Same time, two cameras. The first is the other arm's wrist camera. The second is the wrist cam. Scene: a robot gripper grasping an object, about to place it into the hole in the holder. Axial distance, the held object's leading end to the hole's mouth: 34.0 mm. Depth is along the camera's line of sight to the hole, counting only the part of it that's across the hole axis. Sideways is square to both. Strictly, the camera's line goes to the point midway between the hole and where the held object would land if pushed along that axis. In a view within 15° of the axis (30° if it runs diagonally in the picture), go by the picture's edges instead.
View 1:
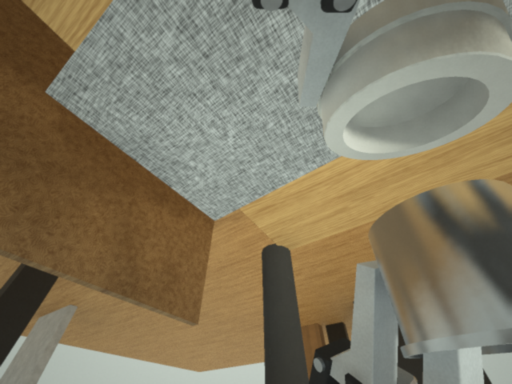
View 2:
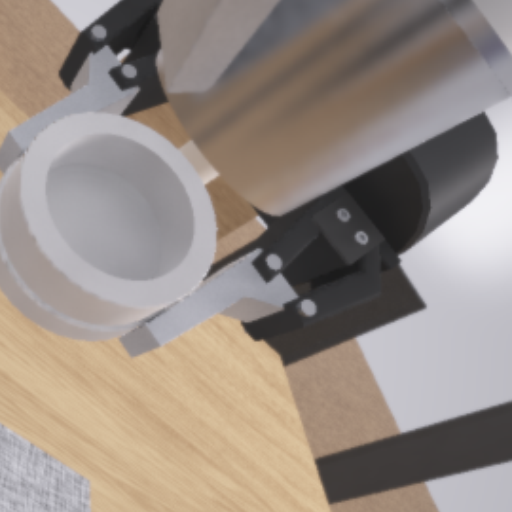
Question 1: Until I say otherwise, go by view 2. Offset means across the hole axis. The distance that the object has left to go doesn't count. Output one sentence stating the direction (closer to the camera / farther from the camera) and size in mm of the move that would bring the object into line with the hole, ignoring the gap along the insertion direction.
Move it 2.5 mm farther from the camera.

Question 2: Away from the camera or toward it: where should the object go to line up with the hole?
Away from it

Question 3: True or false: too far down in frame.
True

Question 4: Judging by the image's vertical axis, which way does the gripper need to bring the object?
Up

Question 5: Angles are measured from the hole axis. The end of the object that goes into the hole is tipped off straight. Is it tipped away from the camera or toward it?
toward

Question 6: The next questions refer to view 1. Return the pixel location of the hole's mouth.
(406, 124)

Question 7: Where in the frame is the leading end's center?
(433, 222)

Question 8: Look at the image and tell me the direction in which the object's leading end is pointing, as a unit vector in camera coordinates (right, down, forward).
[-0.04, -0.78, 0.63]

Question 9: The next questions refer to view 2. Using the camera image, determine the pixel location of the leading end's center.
(225, 128)

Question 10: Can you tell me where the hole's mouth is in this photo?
(122, 204)

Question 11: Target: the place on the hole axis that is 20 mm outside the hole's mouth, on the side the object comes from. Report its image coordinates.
(174, 156)

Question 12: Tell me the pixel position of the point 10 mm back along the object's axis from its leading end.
(279, 89)

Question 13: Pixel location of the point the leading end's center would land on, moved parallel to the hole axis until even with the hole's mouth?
(124, 217)

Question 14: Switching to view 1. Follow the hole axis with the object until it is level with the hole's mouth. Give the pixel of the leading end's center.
(411, 127)

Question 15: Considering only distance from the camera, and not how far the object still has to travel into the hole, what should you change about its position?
Move it closer to the camera

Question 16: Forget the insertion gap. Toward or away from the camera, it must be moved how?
Toward the camera
